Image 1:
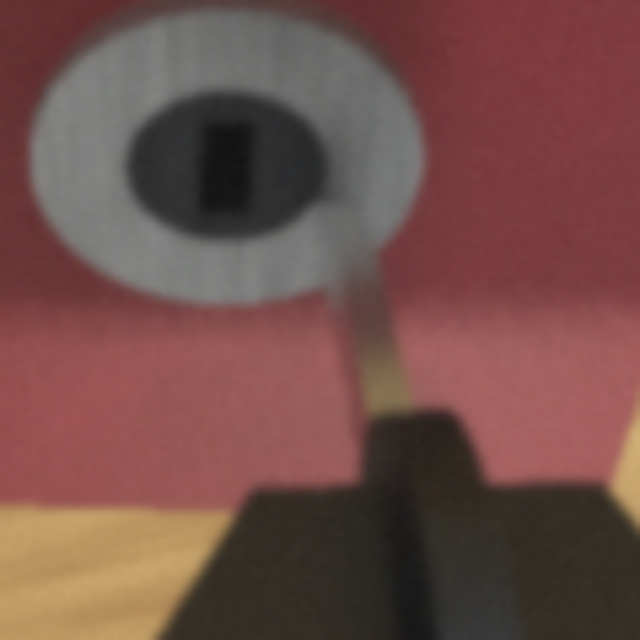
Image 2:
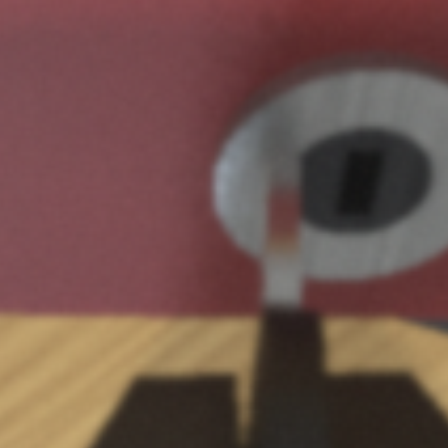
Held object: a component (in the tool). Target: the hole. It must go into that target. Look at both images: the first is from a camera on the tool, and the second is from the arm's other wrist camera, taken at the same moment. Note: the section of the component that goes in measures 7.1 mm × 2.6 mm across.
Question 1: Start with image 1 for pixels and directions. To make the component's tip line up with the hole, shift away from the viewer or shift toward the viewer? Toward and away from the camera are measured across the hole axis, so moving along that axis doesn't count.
Toward
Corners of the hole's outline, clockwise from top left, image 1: (201, 121), (255, 122), (250, 214), (199, 213)
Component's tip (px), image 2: (281, 154)
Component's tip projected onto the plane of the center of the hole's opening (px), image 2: (281, 151)
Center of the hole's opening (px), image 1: (226, 169)
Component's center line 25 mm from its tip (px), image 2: (278, 399)

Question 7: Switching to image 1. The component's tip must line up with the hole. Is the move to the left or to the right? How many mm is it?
Left, 7 mm

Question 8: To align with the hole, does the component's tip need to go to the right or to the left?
Left
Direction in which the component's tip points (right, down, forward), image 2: [0.10, -0.69, 0.72]
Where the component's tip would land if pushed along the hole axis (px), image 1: (335, 211)
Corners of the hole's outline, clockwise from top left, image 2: (347, 149), (386, 150), (371, 215), (333, 214)
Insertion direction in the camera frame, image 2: [0.00, -0.69, 0.73]
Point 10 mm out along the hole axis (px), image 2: (376, 270)

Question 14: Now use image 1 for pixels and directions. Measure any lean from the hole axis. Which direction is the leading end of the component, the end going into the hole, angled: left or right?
left
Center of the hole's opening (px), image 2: (359, 183)
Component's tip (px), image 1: (335, 214)
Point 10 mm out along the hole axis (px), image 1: (226, 282)
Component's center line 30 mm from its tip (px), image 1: (417, 600)
